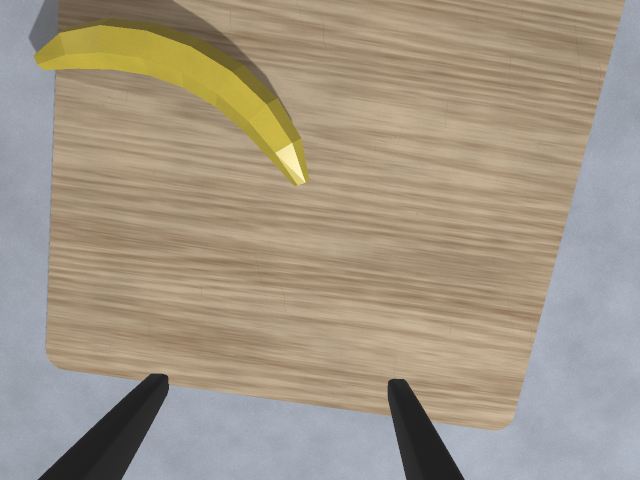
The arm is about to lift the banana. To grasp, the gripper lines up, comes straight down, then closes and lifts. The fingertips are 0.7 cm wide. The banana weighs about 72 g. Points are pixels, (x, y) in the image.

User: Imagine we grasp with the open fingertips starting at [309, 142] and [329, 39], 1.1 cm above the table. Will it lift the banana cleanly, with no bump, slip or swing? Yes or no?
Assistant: No
